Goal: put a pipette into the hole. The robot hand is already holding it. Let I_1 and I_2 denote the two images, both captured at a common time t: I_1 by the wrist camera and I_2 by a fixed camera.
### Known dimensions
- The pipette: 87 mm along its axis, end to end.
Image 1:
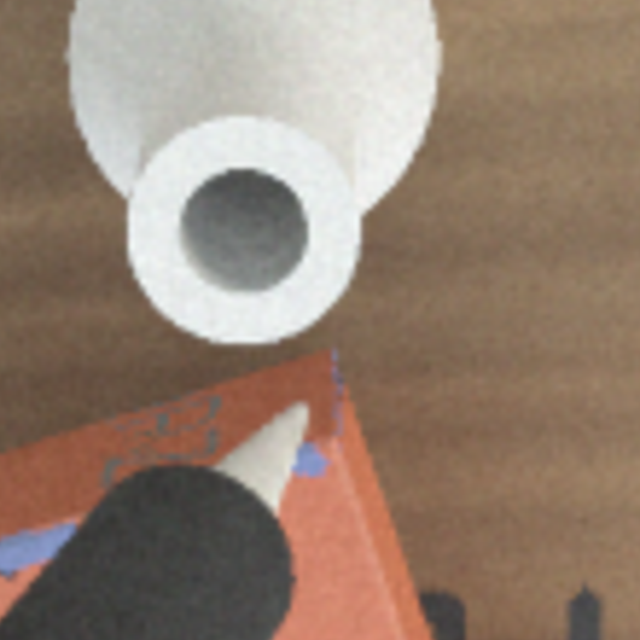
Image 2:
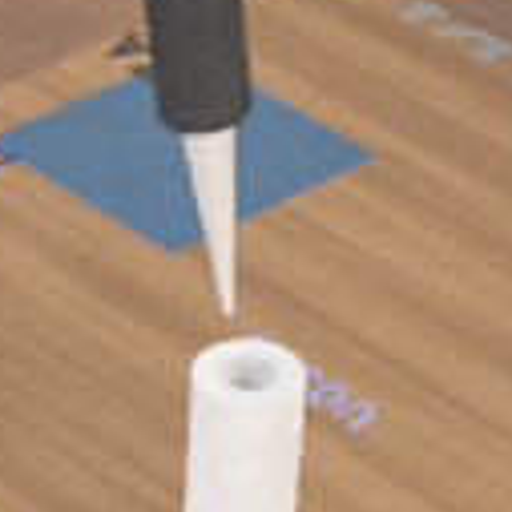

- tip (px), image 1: (299, 414)
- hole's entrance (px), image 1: (243, 231)
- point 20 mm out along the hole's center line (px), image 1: (236, 347)
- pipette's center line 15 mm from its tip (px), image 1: (221, 520)
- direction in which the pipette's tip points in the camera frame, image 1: [0.24, -0.37, 0.90]
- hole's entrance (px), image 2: (249, 372)
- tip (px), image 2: (228, 311)
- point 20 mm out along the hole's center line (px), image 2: (259, 204)
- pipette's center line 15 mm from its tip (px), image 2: (212, 168)
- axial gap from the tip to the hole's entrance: 11.4 mm
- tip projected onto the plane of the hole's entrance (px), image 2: (223, 405)
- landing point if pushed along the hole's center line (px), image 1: (298, 345)
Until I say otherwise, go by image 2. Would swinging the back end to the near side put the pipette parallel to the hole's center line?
yes
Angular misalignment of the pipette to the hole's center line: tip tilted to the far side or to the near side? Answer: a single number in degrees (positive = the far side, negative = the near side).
-9
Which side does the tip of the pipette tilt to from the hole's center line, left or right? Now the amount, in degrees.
right, 9°
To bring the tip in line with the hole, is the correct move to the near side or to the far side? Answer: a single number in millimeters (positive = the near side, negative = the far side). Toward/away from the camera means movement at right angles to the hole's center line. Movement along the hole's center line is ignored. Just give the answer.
-6.2
